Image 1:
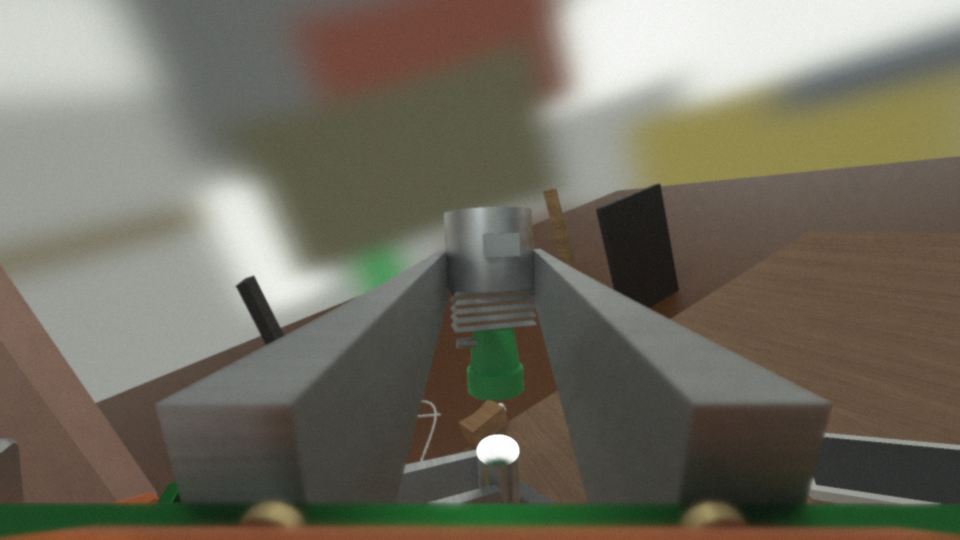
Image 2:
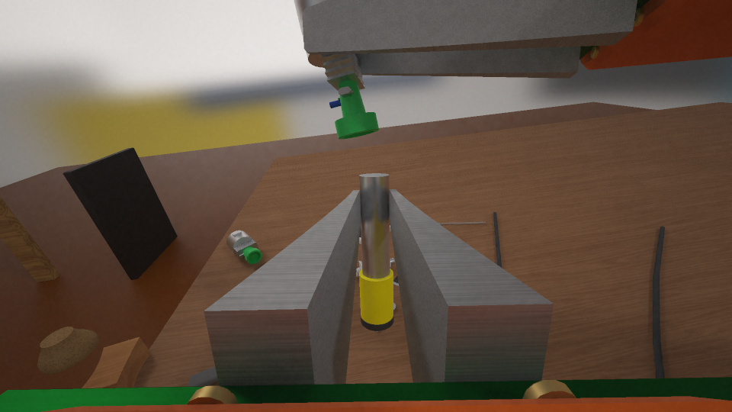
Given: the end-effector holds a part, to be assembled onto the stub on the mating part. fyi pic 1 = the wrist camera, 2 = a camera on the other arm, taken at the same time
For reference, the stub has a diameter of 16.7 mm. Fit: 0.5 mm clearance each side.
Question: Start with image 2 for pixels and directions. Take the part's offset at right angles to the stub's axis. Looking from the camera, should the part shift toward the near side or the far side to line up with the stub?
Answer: Near side
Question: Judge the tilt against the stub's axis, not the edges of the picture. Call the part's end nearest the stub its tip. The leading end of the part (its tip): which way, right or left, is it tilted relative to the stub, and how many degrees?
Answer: Right, 11°
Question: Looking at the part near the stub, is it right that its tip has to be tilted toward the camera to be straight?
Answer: No
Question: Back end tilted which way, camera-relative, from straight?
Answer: Away from the camera.
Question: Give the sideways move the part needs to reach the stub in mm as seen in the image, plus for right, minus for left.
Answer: +8 mm
